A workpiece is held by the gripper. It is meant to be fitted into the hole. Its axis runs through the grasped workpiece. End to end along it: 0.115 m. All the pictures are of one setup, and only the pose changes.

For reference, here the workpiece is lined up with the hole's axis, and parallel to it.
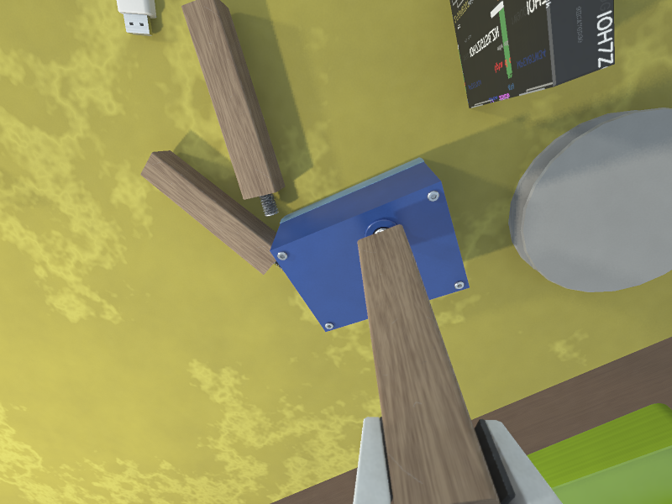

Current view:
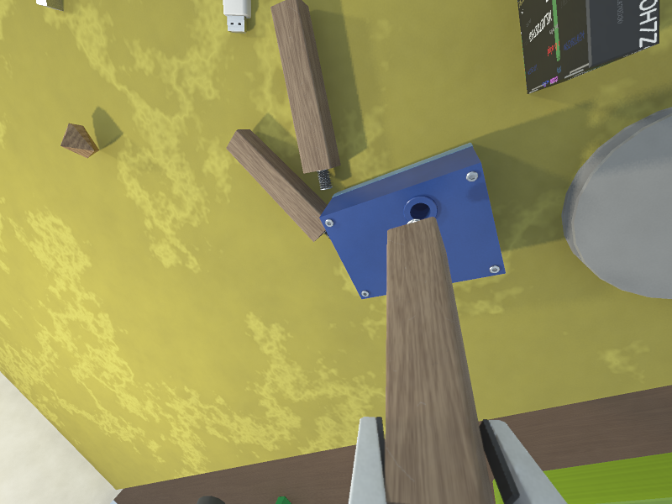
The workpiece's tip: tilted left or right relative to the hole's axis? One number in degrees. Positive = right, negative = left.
-4
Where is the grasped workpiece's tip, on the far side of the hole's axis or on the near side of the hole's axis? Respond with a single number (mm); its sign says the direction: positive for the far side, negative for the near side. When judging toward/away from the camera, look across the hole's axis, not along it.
-2.0
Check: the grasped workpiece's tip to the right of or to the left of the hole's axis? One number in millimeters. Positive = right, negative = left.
-2.2
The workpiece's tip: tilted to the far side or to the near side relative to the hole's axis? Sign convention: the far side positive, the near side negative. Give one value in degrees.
-3
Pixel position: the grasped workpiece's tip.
(415, 226)
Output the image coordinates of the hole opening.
(420, 212)
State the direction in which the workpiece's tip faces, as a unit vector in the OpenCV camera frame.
[0.18, -0.59, 0.79]
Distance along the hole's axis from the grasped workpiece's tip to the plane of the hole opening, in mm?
22.4 mm

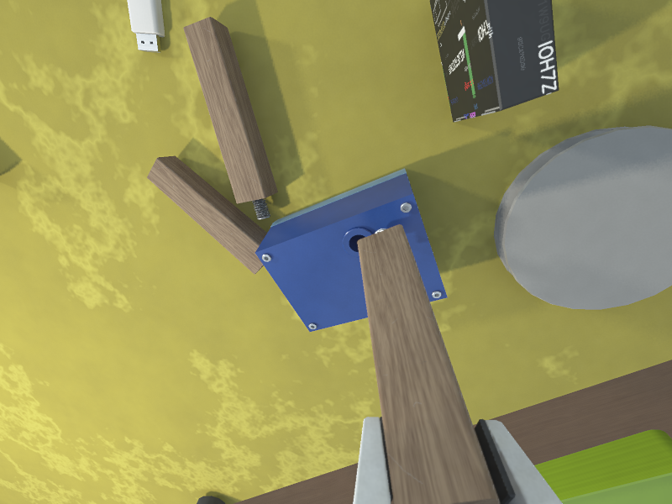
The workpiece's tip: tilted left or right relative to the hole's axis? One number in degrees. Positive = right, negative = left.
-5
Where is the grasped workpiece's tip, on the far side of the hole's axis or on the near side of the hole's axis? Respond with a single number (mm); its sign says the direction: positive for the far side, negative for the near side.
-6.2
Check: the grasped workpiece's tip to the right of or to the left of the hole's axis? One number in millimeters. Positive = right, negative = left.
13.0
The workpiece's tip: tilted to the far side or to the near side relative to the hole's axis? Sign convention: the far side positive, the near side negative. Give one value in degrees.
-1
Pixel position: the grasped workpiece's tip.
(382, 236)
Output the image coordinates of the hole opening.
(359, 243)
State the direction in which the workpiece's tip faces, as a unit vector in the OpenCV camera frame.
[0.02, -0.54, 0.84]
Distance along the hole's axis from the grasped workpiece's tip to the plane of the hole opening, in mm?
2.9 mm
